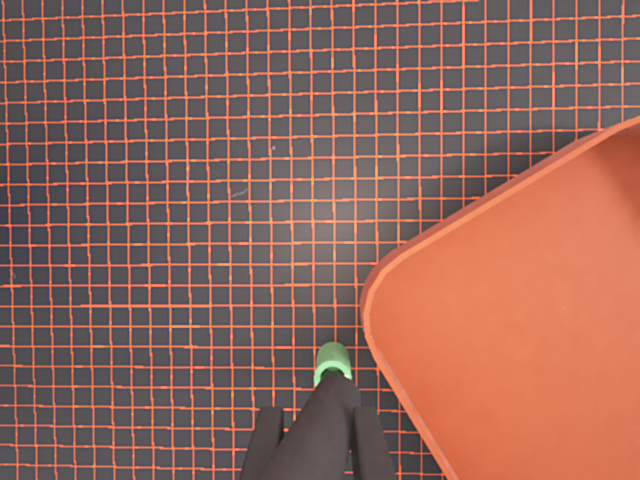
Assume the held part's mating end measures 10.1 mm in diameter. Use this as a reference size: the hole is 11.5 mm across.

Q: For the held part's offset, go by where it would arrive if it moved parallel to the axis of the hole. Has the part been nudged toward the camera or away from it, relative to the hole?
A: Toward it
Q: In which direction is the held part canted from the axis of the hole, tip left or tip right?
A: Right
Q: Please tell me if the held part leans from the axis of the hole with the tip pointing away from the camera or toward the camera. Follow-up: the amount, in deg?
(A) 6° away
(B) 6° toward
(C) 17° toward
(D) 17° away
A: A
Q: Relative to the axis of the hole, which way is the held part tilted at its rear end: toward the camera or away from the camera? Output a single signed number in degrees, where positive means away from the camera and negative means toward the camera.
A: -6
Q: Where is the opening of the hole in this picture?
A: (332, 379)
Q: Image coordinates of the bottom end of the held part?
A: (346, 377)
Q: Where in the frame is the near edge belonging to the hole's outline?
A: (332, 366)
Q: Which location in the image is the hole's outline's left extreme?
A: (319, 379)
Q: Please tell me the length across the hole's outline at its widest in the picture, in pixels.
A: 26 px
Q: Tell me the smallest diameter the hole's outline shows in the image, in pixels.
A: 25 px
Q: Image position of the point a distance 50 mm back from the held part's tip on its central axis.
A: (323, 430)
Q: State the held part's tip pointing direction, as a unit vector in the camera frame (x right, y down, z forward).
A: [0.21, 0.08, 0.97]
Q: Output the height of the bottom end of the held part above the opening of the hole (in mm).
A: 1.3 mm
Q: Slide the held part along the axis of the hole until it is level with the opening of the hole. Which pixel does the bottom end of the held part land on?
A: (346, 376)
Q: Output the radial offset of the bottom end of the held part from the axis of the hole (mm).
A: 6.1 mm
